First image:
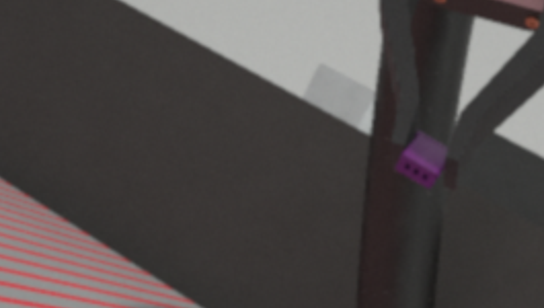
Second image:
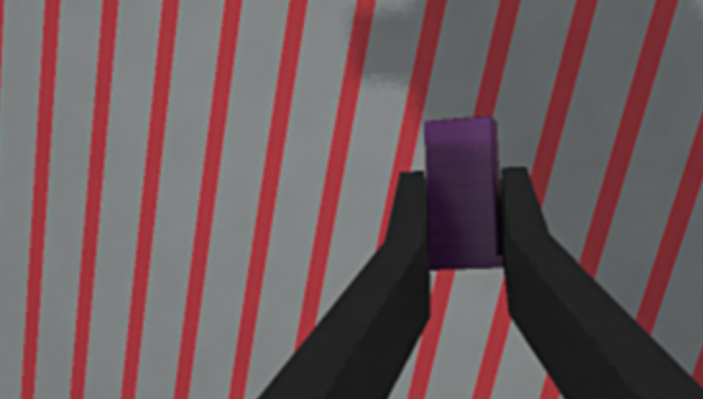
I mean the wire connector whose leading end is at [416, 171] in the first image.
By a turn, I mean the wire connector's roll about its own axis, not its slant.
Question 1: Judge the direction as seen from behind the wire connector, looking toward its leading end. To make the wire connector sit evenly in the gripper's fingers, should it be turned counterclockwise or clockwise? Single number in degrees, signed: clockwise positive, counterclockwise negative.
14.8
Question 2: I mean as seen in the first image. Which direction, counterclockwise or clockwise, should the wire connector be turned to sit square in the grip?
counterclockwise
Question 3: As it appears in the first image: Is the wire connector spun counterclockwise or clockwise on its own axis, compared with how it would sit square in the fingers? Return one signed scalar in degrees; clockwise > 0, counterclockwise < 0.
14.8
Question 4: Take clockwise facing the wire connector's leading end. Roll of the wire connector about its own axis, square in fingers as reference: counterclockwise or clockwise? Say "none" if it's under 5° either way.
clockwise
